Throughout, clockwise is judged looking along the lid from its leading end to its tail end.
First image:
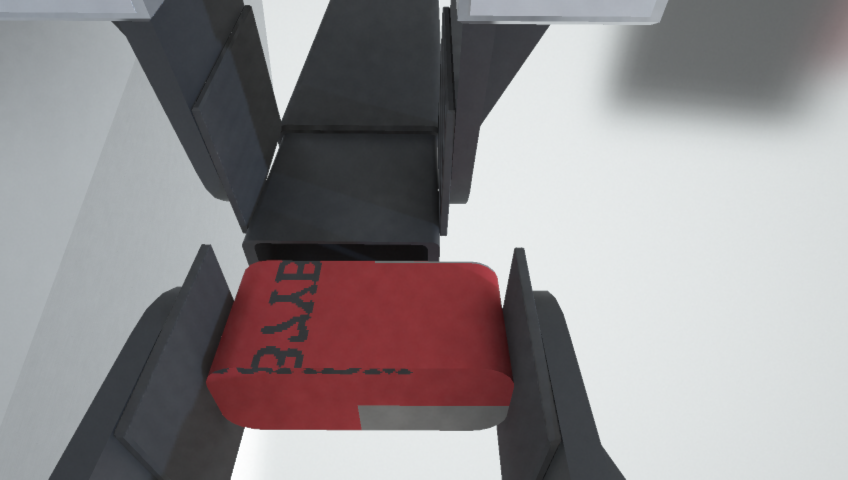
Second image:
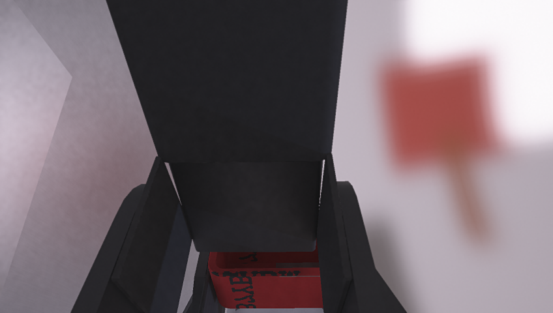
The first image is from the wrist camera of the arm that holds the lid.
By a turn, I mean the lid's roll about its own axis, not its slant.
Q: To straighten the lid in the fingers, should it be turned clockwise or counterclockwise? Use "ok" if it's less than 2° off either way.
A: ok
